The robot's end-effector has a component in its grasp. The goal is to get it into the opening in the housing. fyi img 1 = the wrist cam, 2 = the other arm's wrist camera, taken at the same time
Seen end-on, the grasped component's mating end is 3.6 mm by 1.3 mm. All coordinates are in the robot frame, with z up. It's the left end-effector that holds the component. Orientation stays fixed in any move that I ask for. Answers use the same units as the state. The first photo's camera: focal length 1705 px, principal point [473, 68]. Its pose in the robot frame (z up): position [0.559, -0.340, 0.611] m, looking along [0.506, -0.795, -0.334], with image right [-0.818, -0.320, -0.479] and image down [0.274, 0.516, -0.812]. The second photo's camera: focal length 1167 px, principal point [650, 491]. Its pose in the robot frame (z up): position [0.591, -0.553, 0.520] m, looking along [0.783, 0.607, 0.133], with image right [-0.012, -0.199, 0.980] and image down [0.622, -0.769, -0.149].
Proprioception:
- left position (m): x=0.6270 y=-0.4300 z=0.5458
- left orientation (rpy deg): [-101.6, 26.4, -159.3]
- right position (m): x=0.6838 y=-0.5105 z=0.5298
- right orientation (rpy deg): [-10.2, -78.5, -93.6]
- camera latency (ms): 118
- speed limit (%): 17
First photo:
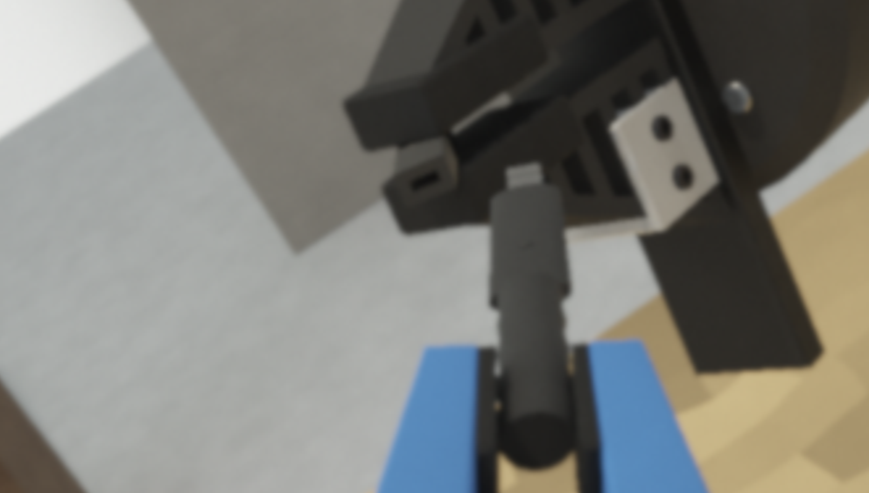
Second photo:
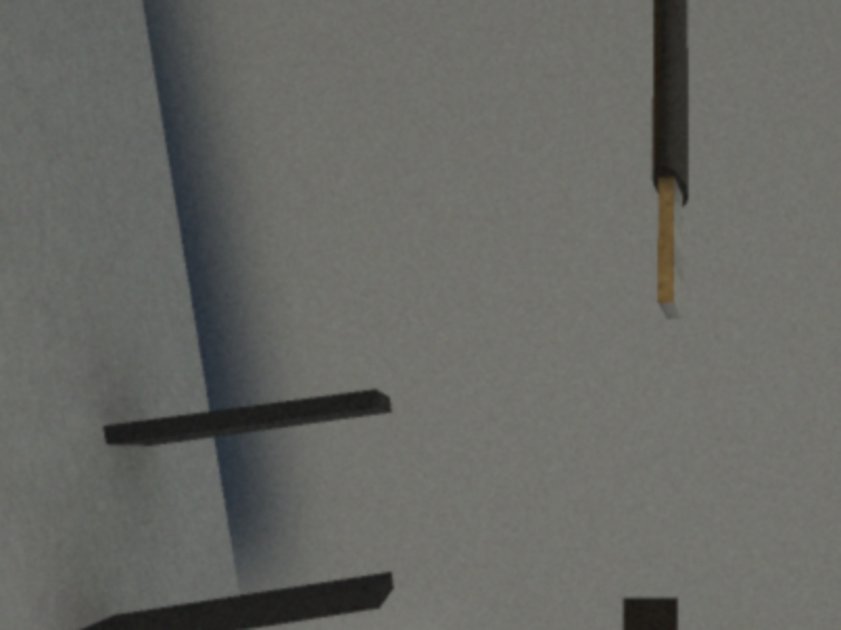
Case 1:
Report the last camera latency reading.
118 ms
